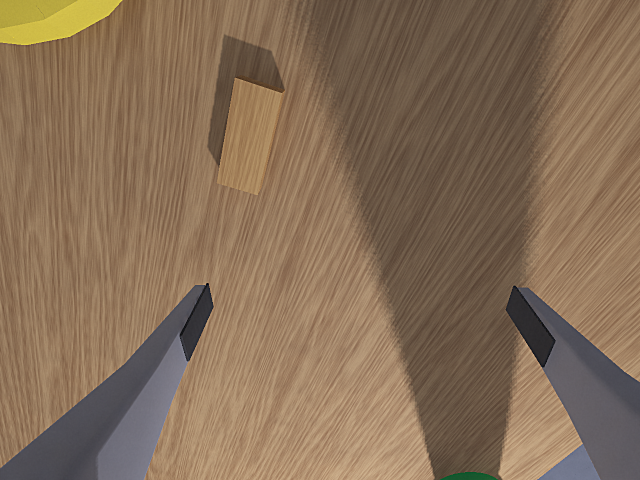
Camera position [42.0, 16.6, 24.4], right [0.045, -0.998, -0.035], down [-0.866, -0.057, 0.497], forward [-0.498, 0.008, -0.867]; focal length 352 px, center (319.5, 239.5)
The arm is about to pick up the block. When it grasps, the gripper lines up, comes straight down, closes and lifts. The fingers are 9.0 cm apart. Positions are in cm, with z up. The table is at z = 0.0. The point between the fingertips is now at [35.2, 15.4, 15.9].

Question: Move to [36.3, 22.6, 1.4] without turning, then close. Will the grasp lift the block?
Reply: Yes.
